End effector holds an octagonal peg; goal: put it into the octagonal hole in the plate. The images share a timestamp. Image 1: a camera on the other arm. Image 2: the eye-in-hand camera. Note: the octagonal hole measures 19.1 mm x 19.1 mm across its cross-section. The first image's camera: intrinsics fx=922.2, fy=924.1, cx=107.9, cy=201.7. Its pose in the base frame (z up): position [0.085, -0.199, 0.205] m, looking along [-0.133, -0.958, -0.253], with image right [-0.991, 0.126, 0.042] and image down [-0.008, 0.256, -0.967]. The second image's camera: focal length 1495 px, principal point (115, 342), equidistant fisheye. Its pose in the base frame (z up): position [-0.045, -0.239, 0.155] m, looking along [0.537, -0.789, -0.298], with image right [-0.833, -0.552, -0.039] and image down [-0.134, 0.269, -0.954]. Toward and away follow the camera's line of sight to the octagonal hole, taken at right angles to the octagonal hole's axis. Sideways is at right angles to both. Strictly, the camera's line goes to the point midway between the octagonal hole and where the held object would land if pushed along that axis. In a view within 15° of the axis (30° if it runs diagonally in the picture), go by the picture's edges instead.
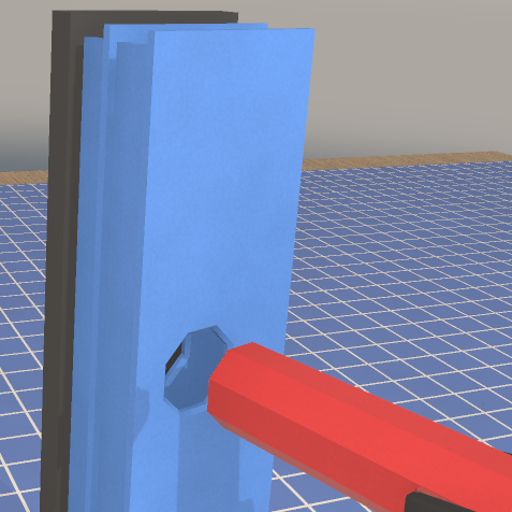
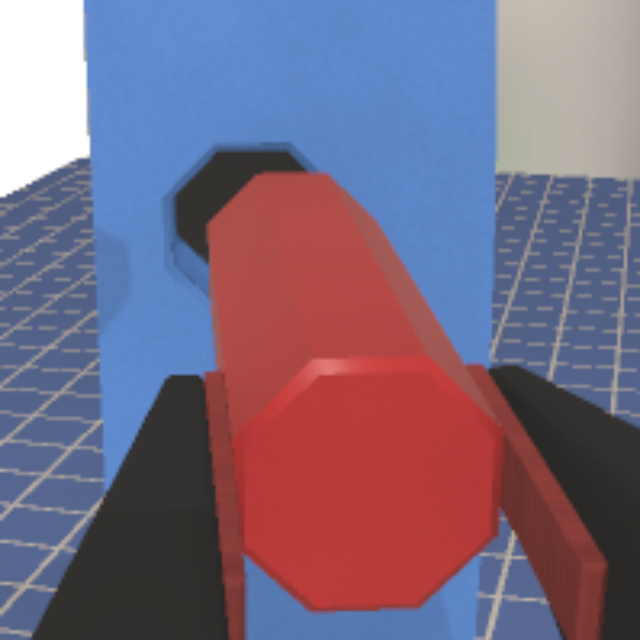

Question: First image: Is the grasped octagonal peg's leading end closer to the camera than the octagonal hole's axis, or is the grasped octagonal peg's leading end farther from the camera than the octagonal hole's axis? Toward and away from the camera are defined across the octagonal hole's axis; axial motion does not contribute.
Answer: farther
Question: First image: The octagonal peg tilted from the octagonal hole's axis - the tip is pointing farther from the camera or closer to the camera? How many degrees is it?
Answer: closer, 1°
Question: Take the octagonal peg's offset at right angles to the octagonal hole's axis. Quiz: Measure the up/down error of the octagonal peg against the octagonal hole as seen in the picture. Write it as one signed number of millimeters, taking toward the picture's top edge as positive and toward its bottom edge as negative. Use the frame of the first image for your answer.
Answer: +1.5 mm
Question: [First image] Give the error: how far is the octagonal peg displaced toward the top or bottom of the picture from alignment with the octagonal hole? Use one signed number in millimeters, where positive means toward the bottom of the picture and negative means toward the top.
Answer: -1.5 mm
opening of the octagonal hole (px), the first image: (199, 371)
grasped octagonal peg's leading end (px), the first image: (235, 383)
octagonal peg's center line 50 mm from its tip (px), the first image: (432, 480)
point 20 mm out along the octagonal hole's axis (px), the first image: (263, 406)
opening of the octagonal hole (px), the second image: (253, 232)
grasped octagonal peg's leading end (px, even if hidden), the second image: (292, 254)
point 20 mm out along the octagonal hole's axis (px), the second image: (258, 276)
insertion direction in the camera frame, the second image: [0.06, -0.30, 0.95]
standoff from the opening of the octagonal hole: 7.5 mm
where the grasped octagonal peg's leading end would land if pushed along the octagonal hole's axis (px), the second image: (288, 238)
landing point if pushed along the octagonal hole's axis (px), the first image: (212, 371)
